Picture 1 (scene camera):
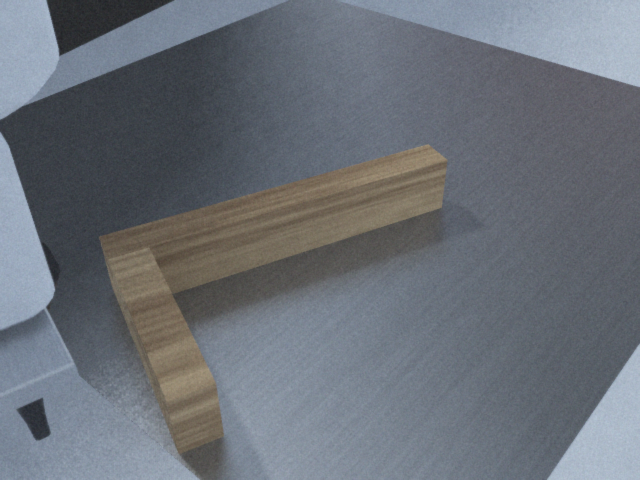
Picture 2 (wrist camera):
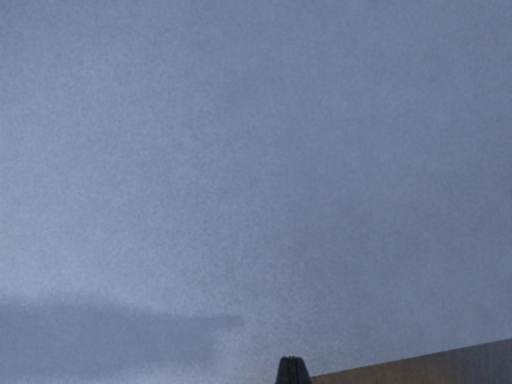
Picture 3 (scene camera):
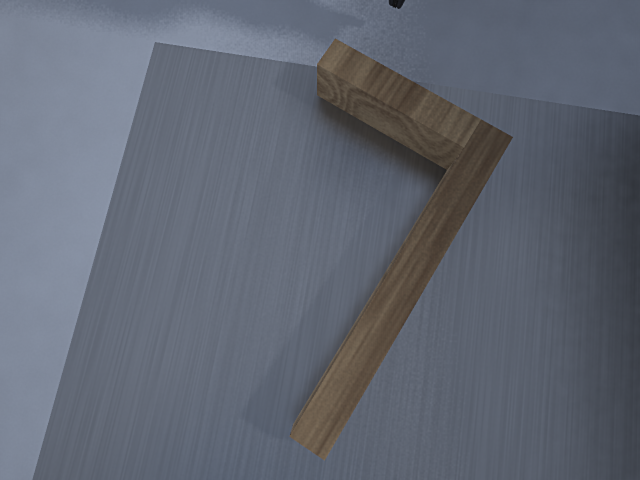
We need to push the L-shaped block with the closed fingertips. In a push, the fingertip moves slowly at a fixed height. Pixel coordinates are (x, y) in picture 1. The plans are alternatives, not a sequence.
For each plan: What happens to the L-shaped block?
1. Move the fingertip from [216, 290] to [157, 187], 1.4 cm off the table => It slides, and turns clockwise by about 35° (seen from above).
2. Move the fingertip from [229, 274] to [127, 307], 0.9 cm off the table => It slides along with almost no turn.
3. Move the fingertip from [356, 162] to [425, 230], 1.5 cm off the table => It slides, and turns clockwise by about 25° (seen from above).
